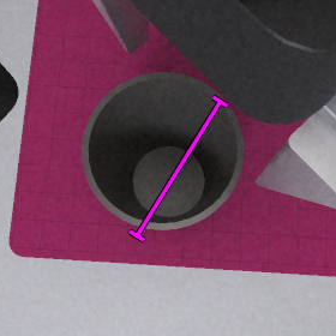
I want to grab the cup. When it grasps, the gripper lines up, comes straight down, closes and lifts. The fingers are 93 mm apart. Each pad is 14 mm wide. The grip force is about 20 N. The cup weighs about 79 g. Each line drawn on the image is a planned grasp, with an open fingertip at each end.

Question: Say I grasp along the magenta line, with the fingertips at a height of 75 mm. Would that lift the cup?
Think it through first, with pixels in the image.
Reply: Open fingertips: (137, 235) and (220, 101)
Way in: clear.
The fingers overlap it by 25 mm from their tips.
Width at the pads: 85 mm
Once gripped, the pads press on it about 10° from head-on.
Weight: about 79 g
Center of mass: (166, 169), 11 mm horizontally from the middle of where it's gripped
The pads can hold that.
Answer: Yes.
